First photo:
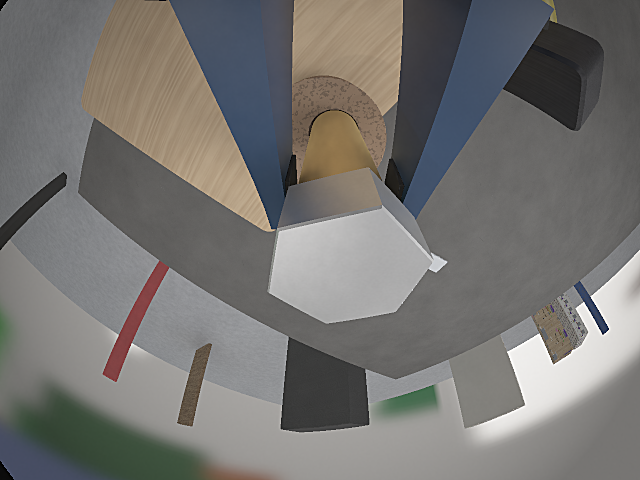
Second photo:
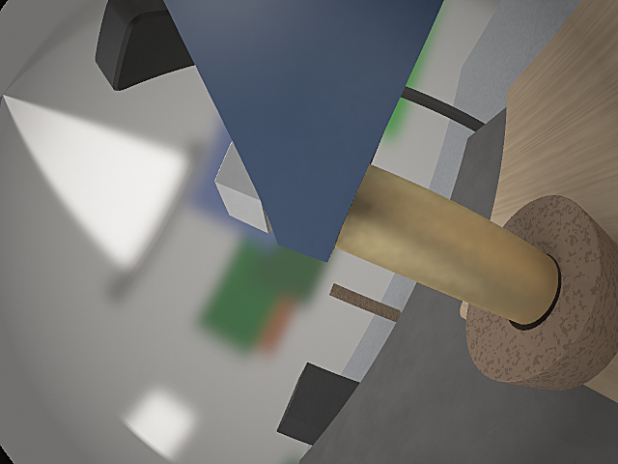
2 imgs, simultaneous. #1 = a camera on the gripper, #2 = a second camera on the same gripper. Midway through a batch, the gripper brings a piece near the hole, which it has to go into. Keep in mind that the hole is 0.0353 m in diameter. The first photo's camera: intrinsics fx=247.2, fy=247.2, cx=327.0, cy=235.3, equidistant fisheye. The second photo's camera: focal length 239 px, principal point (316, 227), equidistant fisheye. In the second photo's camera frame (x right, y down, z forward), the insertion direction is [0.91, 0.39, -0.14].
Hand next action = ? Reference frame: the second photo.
It's lined up and straight, so guide it straight in.

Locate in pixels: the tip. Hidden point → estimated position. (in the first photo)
(334, 131)

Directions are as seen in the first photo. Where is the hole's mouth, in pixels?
(333, 133)

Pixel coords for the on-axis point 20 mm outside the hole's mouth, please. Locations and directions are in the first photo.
(334, 141)

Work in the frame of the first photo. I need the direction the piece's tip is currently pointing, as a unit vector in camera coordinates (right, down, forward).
[0.00, -0.62, 0.78]

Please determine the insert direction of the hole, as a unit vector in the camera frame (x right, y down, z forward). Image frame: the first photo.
[0.00, -0.62, 0.78]

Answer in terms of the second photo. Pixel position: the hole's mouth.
(531, 291)

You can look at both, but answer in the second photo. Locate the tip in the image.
(533, 289)

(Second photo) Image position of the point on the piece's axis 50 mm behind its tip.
(449, 248)

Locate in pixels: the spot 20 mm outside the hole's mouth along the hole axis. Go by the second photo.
(503, 276)

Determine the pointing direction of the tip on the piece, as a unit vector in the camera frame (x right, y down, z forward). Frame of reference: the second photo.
[0.91, 0.39, -0.14]

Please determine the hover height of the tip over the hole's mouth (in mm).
0 mm

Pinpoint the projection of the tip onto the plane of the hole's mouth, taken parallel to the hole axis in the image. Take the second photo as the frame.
(534, 289)

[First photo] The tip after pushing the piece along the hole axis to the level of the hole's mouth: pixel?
(334, 131)

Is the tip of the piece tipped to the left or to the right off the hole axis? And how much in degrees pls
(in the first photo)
0 degrees

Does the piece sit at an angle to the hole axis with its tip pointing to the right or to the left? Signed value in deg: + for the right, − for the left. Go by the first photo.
0
